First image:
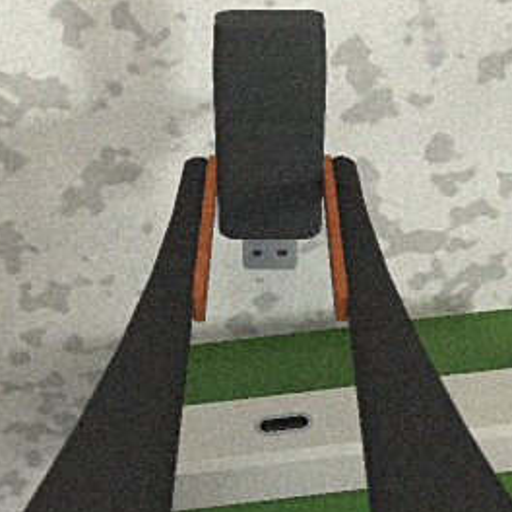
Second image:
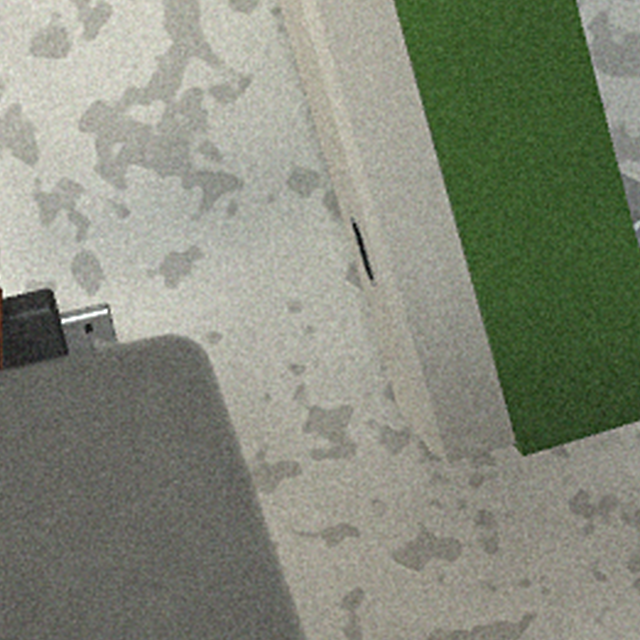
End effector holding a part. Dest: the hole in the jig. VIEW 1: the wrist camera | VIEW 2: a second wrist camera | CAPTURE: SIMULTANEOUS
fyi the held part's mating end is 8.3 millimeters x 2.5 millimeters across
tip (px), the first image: [270, 265]
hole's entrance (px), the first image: [284, 423]
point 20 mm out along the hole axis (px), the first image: [276, 340]
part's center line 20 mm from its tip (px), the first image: [269, 151]
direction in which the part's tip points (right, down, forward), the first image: [0.01, 0.85, 0.53]
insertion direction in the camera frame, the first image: [0.07, 0.83, 0.56]
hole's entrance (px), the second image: [363, 251]
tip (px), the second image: [114, 330]
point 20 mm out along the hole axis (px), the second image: [222, 296]
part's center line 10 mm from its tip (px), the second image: [43, 346]
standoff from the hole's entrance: 35.3 mm
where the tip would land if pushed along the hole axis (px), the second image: [363, 251]
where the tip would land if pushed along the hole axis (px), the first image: [284, 423]

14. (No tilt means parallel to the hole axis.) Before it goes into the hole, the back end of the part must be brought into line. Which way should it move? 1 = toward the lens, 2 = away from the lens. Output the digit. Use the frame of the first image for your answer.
1

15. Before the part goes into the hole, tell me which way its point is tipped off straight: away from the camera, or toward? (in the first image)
Toward
